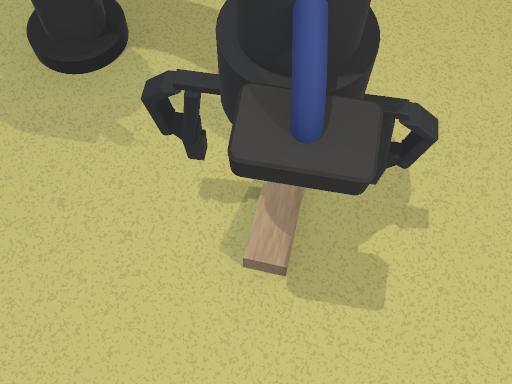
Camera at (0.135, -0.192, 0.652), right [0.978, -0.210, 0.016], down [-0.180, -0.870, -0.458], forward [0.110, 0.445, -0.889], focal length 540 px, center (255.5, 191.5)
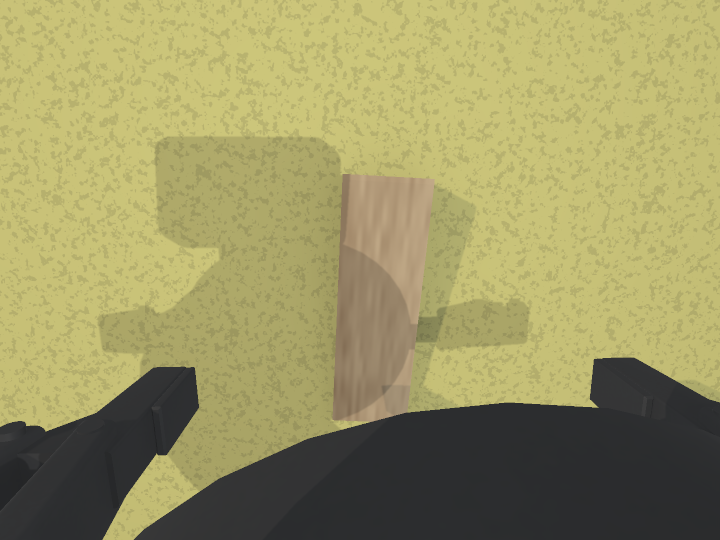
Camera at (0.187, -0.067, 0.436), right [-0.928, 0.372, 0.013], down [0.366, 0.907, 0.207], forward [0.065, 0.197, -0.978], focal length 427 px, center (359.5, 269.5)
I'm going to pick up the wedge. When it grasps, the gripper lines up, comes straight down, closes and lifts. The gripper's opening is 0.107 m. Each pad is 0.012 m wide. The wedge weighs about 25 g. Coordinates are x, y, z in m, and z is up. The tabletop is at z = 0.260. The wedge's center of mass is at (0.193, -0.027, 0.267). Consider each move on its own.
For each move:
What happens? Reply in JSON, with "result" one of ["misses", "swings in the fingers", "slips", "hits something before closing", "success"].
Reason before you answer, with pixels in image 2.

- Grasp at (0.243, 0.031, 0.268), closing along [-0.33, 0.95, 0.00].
Open fingertips: (235, 351) and (398, 515)
Their height above the table: 0.008 m
Way in: clear.
Between the pads: nothing. They close 0.022 m to the side of it.
Answer: {"result": "misses"}

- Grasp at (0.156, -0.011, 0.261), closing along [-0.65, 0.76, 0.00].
Open fingertips: (359, 219) and (576, 332)
Their height above the table: 0.001 m
Way in: a finger hits the wedge at (341, 195).
Answer: {"result": "hits something before closing"}

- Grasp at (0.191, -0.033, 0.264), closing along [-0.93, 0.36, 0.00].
Open fingertips: (247, 264) and (508, 259)
Their height above the table: 0.004 m
Way in: clear.
The fingers overlap it by 0.012 m from their tips.
Width at the pads: 0.033 m
Once gripped, the pads press on it head-on.
Weight: about 25 g
Center of mass: (379, 278), 0.006 m horizontally from the middle of where it's gripped
The pads can hold that.
Answer: {"result": "success"}

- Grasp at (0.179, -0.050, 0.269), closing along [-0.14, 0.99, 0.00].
Open fingertips: (320, 84) and (453, 324)
Their height above the table: 0.009 m
Way in: clear.
The fingers overlap it by 0.011 m from their tips.
They meet a corner or a slope.
That's too steep for friction to hold.
Answer: {"result": "slips"}

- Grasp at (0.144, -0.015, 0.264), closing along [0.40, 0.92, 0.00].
Open fingertips: (487, 379) and (513, 123)
Their height above the table: 0.004 m
Way in: clear.
Between the pads: nothing. They close 0.026 m to the side of it.
Answer: {"result": "misses"}

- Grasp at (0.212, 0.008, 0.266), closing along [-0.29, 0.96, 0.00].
Open fingertips: (285, 272) and (440, 452)
Their height above the table: 0.006 m
Way in: clear.
The fingers overlap it by 0.005 m from their tips.
They meet a corner or a slope.
That's too steep for friction to hold.
Answer: {"result": "slips"}

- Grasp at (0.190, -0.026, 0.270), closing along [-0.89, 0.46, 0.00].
Open fingertips: (251, 266) and (517, 290)
Their height above the table: 0.010 m
Way in: clear.
The fingers overlap it by 0.005 m from their tips.
Width at the pads: 0.033 m
Once gripped, the pads press on it head-on.
Weight: about 25 g
Center of mass: (379, 278), 0.001 m horizontally from the middle of where it's gripped
The pads can hold that.
Answer: {"result": "success"}

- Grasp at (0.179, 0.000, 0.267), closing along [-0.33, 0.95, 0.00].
Open fingertips: (349, 226) and (509, 410)
Their height above the table: 0.007 m
Way in: a finger hits the wedge at (341, 197).
Answer: {"result": "hits something before closing"}
